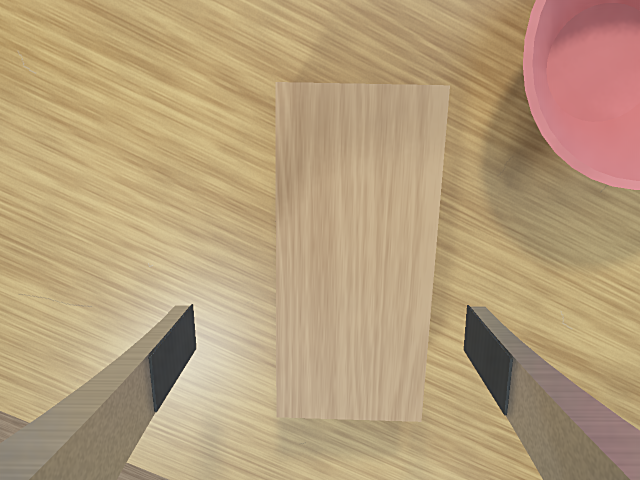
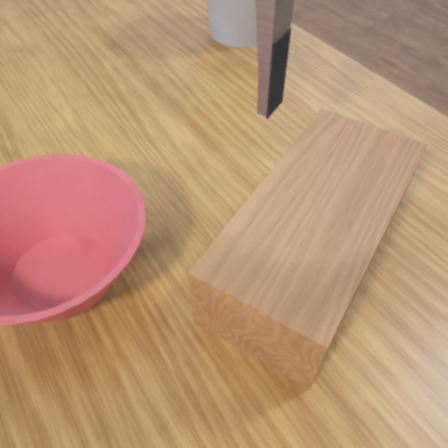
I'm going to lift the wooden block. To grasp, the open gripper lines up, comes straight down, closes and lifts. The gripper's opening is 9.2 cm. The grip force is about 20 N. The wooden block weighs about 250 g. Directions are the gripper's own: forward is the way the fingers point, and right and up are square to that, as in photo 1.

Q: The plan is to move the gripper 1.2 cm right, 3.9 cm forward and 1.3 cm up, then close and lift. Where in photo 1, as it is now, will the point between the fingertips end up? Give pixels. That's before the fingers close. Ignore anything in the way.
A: (358, 258)

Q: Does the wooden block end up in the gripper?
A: Yes.
